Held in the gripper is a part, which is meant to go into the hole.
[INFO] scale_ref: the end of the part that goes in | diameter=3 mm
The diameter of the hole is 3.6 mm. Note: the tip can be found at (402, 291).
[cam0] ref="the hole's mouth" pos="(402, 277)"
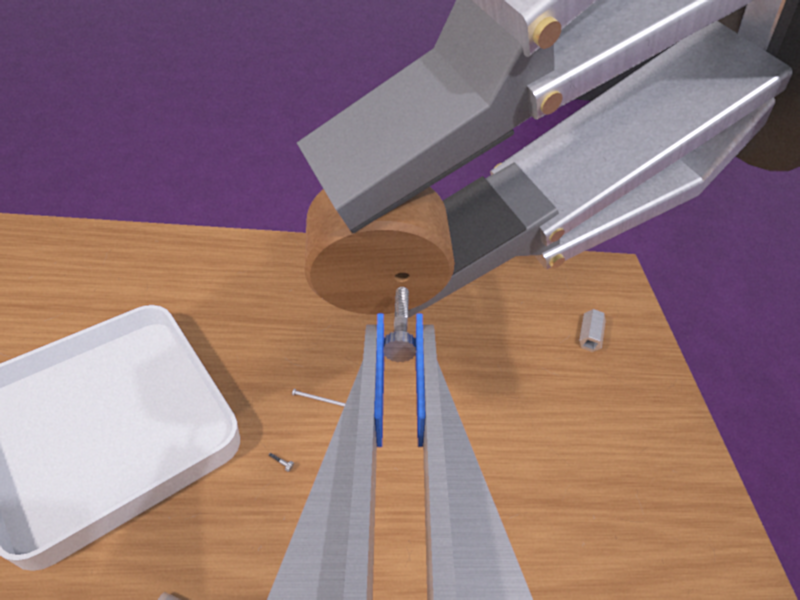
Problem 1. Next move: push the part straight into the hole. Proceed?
No. Tilt the part's back end 5.3° to the right and 11.6° further from the camera, pivoting on its tip. Move the part 0.29 cm nearer to the camera. Then guide it straight in.

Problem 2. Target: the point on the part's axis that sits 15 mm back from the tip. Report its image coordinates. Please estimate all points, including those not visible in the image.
(400, 340)

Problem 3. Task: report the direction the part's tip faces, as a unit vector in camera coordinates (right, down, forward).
[0.04, -0.70, 0.72]

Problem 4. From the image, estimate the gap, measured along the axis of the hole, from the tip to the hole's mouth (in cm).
0.20 cm

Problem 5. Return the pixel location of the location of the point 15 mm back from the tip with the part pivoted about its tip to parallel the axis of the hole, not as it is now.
(407, 348)

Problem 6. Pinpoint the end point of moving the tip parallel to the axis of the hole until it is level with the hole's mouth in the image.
(401, 284)

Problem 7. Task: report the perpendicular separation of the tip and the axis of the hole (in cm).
0.29 cm

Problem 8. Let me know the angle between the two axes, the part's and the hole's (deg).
12.8°
